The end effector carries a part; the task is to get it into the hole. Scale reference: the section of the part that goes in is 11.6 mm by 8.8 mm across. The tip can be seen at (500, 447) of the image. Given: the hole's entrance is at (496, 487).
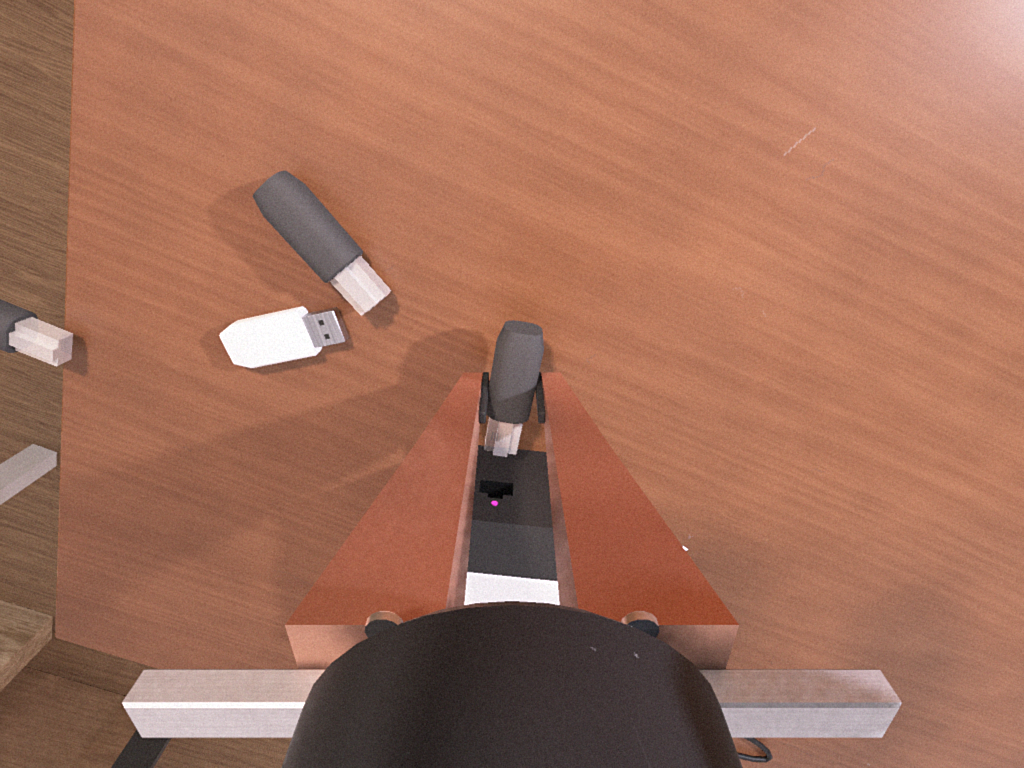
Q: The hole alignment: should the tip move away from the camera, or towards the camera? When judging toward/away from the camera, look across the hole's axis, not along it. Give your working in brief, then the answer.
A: Tip at (500, 447), hole at (496, 487)
Gap along the axis ≈ 9.6 mm
Pushed straight in, it lands at (498, 469)
Its miss has a component of 18.8 px away from the camera
Scale that way ≈ 1.71 px/mm
Offset = 18.8 / 1.71 = 11.0 mm
Final answer: towards

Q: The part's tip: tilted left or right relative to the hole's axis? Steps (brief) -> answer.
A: Tip at (500, 447)
30 mm back along its center line: (514, 375)
If it were straight, that would be at (507, 374)
The difference has a component of 7.4 px right
At about 2.96 px/mm, that's 7.4 / 2.96 = 2.5 mm
Its rear end leans asin(2.5 / 30) = 5° that way, so its tip points left
Final answer: left

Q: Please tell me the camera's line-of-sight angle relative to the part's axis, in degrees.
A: 55 deg

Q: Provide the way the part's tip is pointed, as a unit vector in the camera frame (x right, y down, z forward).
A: [-0.17, 0.87, 0.46]
